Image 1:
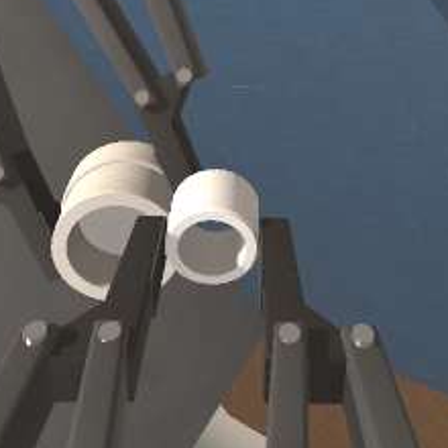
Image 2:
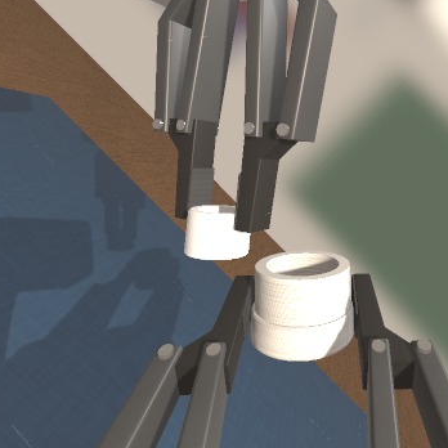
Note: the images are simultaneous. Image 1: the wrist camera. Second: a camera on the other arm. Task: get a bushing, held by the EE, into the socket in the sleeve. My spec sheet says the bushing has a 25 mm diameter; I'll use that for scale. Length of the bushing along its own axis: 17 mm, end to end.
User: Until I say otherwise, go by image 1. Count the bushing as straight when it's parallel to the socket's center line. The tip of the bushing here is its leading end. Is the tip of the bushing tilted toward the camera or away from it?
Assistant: toward
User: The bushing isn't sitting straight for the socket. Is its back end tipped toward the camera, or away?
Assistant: Away
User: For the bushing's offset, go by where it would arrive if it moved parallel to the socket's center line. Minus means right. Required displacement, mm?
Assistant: 27.2 mm
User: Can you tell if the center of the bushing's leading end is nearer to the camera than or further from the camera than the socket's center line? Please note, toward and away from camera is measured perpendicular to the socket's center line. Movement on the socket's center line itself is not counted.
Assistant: nearer
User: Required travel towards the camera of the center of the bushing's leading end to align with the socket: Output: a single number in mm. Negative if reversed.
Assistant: -22.0
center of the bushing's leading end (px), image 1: (215, 206)
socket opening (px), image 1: (116, 248)
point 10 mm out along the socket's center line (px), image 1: (111, 272)
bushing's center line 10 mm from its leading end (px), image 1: (213, 230)
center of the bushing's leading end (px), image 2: (217, 251)
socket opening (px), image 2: (303, 263)
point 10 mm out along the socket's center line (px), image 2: (303, 239)
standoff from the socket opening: 5.7 mm
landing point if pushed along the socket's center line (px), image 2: (217, 265)
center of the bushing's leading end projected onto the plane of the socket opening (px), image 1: (215, 194)
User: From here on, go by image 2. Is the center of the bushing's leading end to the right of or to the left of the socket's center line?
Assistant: left
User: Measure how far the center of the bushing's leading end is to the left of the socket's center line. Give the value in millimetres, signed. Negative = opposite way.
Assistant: 34.7
